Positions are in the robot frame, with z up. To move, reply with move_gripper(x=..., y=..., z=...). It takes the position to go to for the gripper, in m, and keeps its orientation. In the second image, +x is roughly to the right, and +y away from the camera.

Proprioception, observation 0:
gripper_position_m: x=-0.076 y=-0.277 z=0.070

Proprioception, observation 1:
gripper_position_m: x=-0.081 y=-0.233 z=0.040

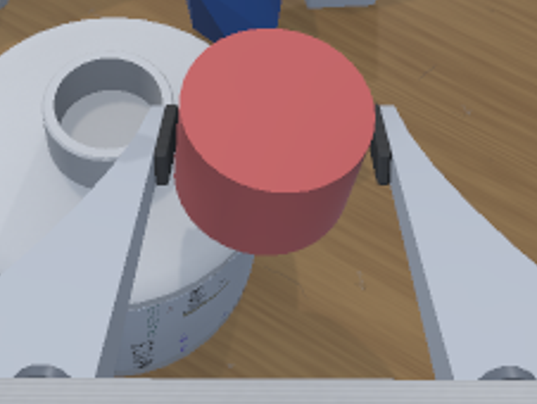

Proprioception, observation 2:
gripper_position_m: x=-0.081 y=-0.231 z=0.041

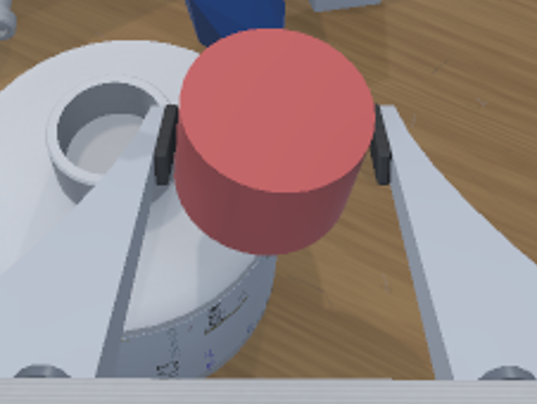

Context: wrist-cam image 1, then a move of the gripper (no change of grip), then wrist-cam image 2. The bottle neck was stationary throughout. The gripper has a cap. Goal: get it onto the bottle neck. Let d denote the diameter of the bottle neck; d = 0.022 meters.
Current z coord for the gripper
0.041
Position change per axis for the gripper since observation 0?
x=-0.005 y=0.046 z=-0.029
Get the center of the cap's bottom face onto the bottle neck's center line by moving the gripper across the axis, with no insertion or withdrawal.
move_gripper(x=-0.105, y=-0.219, z=0.041)
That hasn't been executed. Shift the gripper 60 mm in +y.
move_gripper(x=-0.081, y=-0.171, z=0.041)
